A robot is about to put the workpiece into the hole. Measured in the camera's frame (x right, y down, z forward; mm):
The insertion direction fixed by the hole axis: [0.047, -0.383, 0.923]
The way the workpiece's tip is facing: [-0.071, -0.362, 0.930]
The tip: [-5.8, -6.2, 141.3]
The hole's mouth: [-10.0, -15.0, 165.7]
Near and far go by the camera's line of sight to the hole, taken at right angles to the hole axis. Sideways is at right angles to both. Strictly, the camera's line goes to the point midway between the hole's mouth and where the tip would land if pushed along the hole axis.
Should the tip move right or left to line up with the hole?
Left
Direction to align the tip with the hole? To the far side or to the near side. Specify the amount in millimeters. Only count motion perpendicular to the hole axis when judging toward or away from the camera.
2.8 mm to the far side
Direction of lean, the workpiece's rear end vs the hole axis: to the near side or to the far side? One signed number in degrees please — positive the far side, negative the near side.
-3
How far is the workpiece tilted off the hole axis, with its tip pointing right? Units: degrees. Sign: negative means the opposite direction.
-6
